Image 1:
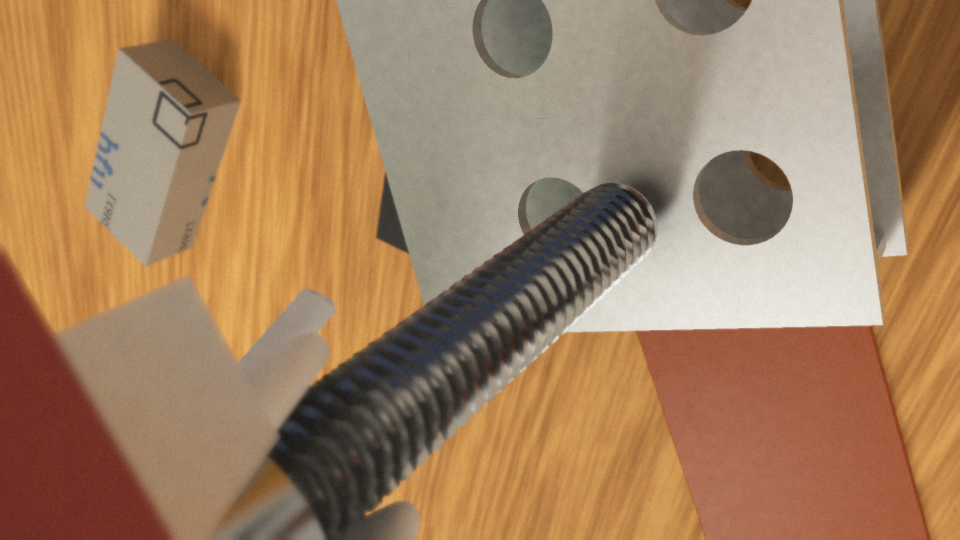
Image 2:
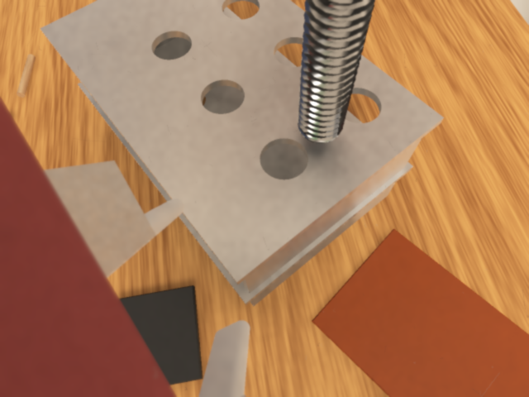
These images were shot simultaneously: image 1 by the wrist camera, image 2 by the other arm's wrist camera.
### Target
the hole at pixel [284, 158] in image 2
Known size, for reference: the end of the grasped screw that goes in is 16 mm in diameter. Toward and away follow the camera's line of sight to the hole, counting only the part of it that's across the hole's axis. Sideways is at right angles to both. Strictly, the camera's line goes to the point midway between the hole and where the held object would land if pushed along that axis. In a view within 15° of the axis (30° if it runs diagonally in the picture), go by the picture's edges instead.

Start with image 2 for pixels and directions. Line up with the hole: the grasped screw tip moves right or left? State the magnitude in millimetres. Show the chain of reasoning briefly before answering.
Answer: Tip at x=319, y=124, hole at x=284, y=158
Gap along the axis ≈ 5.8 mm
Pushed straight in, it lands at x=318, y=134
Its miss has a component of 31.5 px right
Scale that way ≈ 2.83 px/mm
Offset = 31.5 / 2.83 = 11.1 mm
Answer: 11.1 mm left
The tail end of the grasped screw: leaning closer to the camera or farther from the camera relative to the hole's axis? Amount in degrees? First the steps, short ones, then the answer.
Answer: Tip at x=319, y=124
30 mm back along its center line: x=329, y=62
If it were straight, that would be at x=331, y=57
The difference has a component of 4.8 px closer to the camera
At about 2.68 px/mm, that's 4.8 / 2.68 = 1.8 mm
Its tail end leans asin(1.8 / 30) = 3° that way, so its tip points farther from the camera
Answer: 3° closer
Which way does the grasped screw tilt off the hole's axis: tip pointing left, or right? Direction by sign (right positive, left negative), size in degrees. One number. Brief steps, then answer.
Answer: Tip at x=319, y=124
30 mm back along its center line: x=329, y=62
If it were straight, that would be at x=331, y=57
The difference has a component of 1.1 px left
At about 3.69 px/mm, that's 1.1 / 3.69 = 0.3 mm
Its tail end leans asin(0.3 / 30) = 1° that way, so its tip points right
Answer: 1
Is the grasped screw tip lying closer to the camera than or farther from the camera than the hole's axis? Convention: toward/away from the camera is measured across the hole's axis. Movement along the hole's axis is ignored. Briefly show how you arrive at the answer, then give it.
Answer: Image 2: tip at x=319, y=124, hole at x=284, y=158
Image 1: tip at x=618, y=222, hole at x=555, y=219
Let g be the gap along the axis, d the offset away from image 2's camera, and s the offset to the right in image 2
s ≈ 11.2 mm
In image 2 it looks 11.9 mm out along the axis: 0.53 g + 0.84 d - 0.07 s = 11.9
In image 1 it looks -9.0 mm out along the axis: 0.54 g - 0.8 d - 0.28 s = -9.0
Solving: g = 5.9 mm, d = 11.3 mm
Answer: Farther
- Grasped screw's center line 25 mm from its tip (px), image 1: x=551, y=276
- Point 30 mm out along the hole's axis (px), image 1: x=476, y=273
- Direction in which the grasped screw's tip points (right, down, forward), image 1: [0.55, -0.39, 0.74]
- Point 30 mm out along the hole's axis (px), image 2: x=285, y=100
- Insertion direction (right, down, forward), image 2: [0.03, 0.45, 0.89]
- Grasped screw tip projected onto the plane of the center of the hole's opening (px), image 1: x=630, y=212
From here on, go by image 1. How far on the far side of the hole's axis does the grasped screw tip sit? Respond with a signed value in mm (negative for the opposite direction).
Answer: -14.1
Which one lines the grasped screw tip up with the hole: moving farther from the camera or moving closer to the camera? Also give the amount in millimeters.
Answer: 14.1 mm farther
